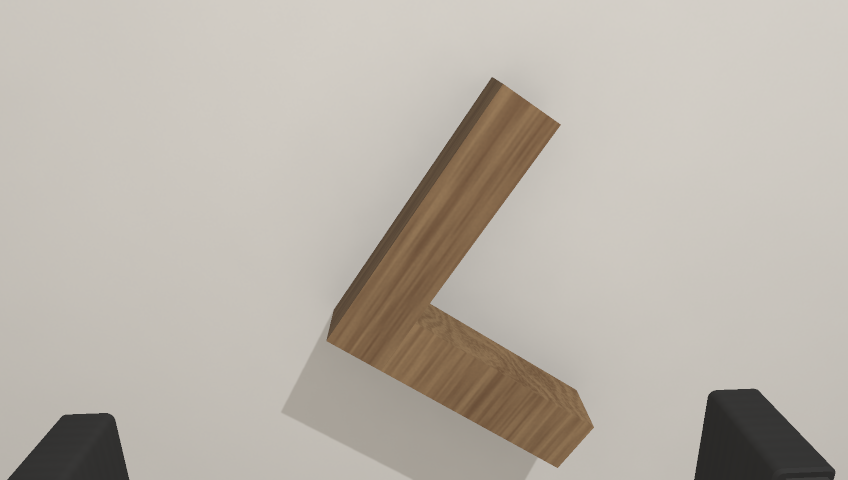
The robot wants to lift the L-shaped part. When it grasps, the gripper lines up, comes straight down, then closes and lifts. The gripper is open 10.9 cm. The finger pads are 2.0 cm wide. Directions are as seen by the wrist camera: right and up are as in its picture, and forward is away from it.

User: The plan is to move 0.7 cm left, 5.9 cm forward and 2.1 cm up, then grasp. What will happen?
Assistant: It's held firmly, and lifts cleanly.

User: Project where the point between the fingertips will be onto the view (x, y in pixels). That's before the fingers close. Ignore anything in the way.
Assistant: [395, 306]

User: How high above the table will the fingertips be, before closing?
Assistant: 0.5 cm

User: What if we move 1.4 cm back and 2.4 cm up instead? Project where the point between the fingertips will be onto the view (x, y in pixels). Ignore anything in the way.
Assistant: [415, 337]
